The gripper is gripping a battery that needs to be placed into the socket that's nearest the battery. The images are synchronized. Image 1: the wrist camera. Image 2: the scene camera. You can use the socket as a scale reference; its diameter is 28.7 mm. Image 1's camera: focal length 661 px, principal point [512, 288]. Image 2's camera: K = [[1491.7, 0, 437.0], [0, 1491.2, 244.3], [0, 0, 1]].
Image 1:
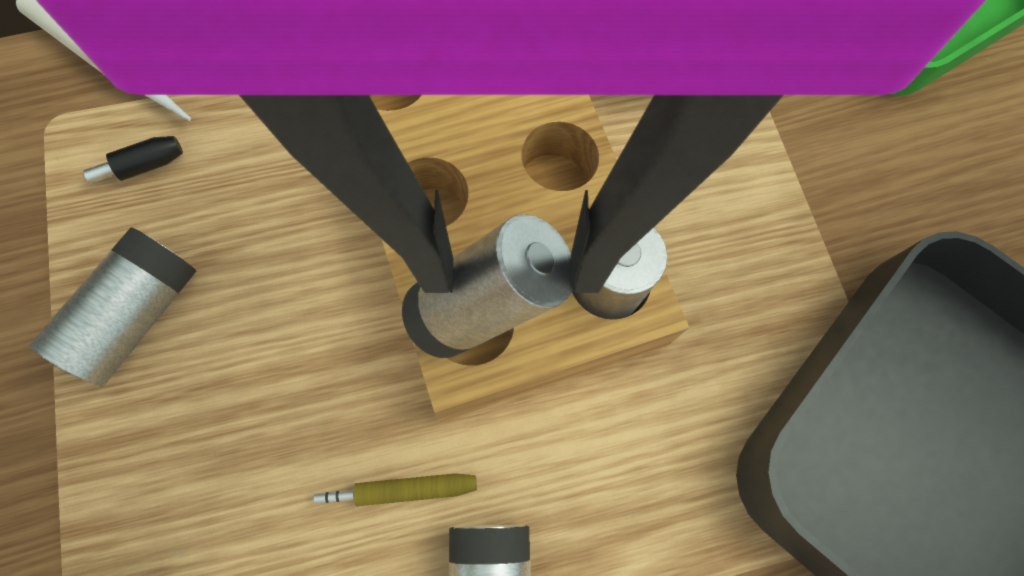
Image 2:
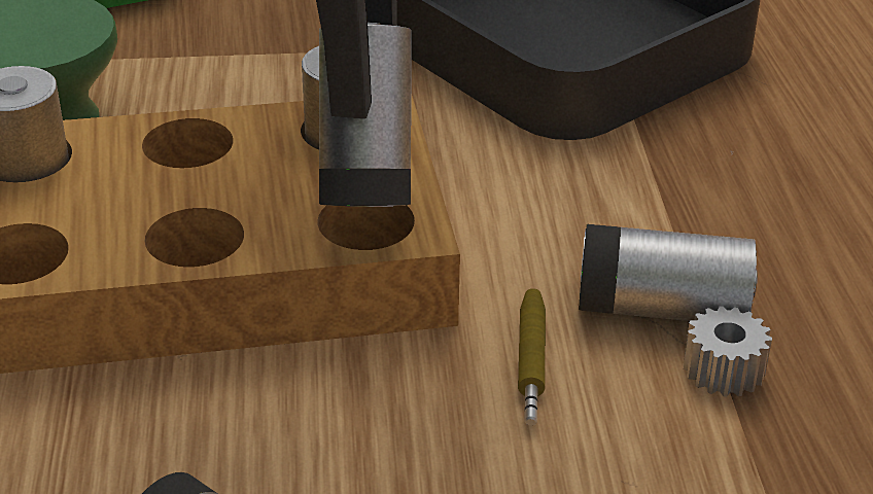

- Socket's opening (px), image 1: [471, 323]
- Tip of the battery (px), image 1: [438, 318]
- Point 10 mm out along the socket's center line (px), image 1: [471, 315]
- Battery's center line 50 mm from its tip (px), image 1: [538, 259]
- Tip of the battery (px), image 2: [365, 205]
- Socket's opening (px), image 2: [366, 220]
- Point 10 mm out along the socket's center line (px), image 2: [365, 193]
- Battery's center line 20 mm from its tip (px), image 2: [365, 134]
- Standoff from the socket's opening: 13 mm
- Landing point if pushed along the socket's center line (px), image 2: [365, 242]
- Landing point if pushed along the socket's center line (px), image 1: [440, 328]
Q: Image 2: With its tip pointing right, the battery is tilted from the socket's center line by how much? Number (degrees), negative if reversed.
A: -1
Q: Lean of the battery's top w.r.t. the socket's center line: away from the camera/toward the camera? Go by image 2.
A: Away
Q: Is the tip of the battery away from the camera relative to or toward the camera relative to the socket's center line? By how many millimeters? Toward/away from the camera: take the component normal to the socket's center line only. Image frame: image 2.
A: Toward, 10 mm
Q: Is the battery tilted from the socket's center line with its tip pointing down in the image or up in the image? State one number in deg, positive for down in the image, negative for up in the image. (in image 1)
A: 5
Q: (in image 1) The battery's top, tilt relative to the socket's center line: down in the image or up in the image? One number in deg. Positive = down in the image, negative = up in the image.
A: -5
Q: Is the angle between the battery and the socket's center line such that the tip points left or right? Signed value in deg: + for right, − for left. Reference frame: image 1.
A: -34
